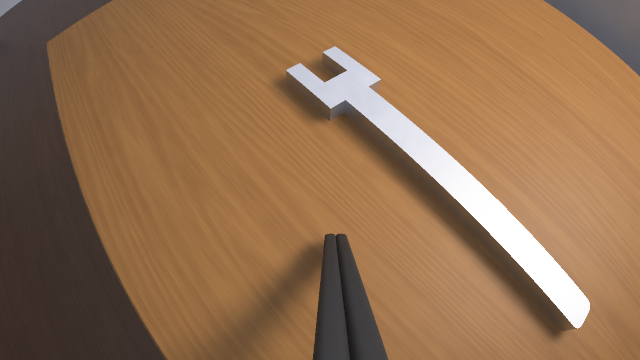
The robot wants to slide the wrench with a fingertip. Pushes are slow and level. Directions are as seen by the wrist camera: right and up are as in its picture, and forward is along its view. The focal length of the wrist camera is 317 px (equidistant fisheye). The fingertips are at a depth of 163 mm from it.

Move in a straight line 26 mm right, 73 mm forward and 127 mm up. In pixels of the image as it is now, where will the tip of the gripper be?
(363, 57)

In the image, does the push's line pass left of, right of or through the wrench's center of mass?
Left of it

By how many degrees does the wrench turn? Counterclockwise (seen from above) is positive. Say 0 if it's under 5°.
-21
